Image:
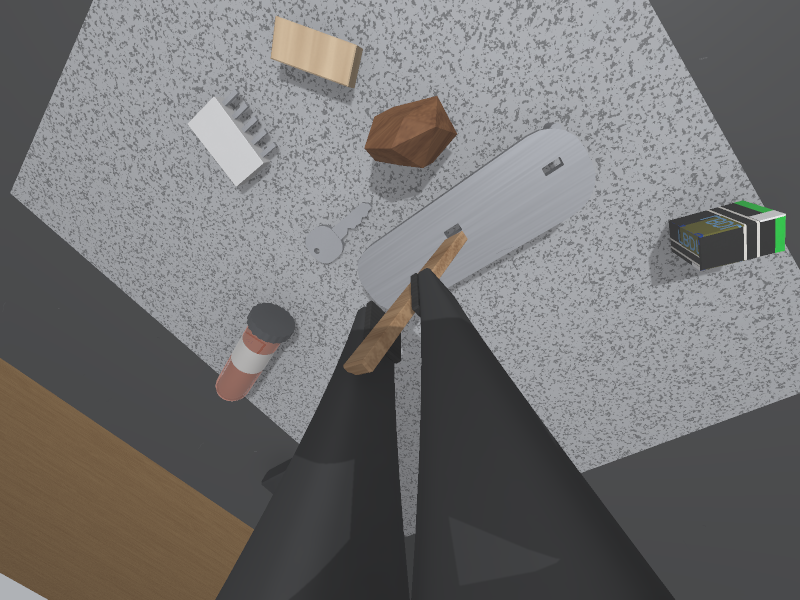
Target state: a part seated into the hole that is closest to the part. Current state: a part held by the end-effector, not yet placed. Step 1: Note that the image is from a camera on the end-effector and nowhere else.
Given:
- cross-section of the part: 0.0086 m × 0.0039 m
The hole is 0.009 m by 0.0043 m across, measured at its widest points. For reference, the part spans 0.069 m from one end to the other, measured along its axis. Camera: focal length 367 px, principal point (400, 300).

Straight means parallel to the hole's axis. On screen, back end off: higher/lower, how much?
Lower, 12°

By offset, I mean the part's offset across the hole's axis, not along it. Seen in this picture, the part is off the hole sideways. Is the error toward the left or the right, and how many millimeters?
Toward the right, 3.3 mm

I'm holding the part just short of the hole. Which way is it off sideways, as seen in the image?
Right.

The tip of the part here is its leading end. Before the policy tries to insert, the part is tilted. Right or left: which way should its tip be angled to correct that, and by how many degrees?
Left, 17 degrees

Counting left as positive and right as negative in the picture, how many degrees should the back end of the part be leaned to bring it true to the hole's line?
-17°

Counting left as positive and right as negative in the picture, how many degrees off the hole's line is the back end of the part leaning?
17°

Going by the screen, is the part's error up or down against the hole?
The error is up on the screen.

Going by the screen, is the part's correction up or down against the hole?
The correction is down on the screen.

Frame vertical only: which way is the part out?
Toward the top
